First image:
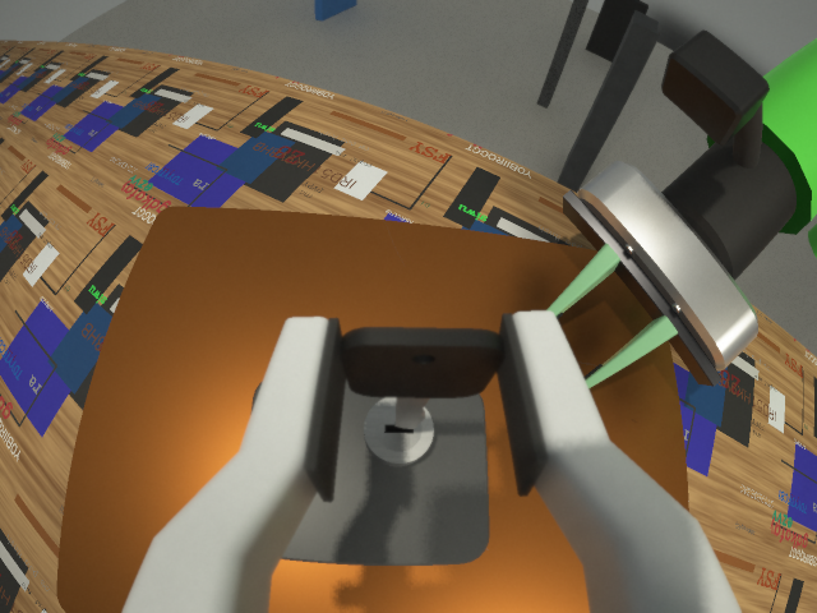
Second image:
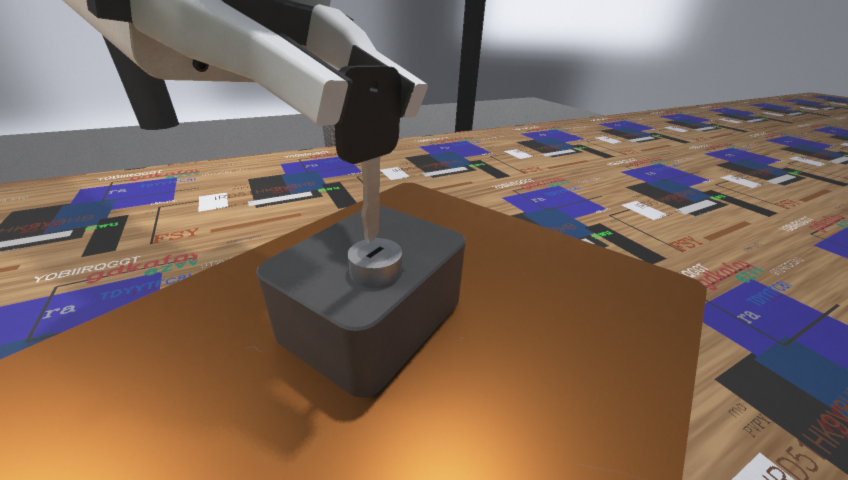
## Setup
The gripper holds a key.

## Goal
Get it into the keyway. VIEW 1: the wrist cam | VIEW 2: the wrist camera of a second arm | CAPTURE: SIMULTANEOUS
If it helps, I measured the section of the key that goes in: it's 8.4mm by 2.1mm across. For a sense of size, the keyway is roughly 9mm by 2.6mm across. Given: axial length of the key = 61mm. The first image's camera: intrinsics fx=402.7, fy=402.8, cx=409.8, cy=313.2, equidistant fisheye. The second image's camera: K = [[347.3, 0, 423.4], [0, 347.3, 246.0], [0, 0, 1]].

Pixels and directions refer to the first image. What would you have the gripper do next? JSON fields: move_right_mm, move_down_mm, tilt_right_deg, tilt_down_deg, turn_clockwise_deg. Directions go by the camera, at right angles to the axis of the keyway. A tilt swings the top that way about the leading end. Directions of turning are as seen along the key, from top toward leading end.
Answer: {"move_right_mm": -2.7, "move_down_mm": -0.1, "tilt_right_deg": 3, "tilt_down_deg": 1, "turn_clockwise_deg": 0}

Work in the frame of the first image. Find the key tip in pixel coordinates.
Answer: (409, 425)

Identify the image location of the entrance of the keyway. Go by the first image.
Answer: (399, 428)

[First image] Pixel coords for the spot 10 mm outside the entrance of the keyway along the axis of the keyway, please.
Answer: (401, 422)

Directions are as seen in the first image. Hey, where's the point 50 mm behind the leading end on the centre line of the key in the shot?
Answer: (421, 363)

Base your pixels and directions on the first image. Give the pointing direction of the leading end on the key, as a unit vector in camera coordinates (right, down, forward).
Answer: [-0.04, 0.48, 0.87]

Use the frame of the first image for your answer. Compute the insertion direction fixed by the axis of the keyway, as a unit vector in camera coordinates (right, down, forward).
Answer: [-0.10, 0.46, 0.88]

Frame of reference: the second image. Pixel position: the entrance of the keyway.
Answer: (375, 252)

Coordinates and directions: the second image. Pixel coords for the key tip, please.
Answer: (369, 241)

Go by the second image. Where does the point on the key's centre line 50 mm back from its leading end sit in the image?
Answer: (370, 105)

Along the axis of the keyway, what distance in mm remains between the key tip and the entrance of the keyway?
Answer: 6.7 mm

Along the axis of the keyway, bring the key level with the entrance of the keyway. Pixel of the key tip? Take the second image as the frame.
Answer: (370, 255)

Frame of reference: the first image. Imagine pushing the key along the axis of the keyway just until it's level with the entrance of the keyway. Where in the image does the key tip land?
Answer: (407, 429)

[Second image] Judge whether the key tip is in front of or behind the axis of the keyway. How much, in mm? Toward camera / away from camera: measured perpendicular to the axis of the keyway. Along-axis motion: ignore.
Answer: In front, 1.9 mm

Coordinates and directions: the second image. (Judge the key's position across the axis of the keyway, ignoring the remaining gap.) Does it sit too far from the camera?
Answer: No.
